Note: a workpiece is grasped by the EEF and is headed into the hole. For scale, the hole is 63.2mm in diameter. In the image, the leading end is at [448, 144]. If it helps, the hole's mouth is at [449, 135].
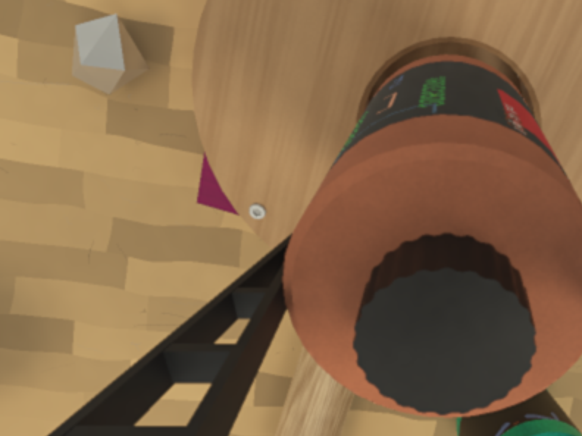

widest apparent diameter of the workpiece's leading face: 159 px
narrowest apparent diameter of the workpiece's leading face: 155 px
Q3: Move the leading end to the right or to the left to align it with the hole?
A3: right
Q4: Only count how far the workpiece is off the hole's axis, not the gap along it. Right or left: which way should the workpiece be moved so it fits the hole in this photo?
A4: right
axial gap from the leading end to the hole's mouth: 10.2 mm
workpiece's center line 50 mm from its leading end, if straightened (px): [456, 212]
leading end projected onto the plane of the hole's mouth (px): [447, 133]
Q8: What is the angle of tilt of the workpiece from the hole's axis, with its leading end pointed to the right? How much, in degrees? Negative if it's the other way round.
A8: +2
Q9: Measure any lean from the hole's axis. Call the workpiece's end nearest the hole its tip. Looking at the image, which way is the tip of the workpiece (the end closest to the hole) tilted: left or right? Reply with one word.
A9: right
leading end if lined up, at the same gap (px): [450, 145]
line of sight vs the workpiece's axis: 17 degrees
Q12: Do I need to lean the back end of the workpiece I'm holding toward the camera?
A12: No.
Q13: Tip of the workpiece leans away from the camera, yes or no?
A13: Yes
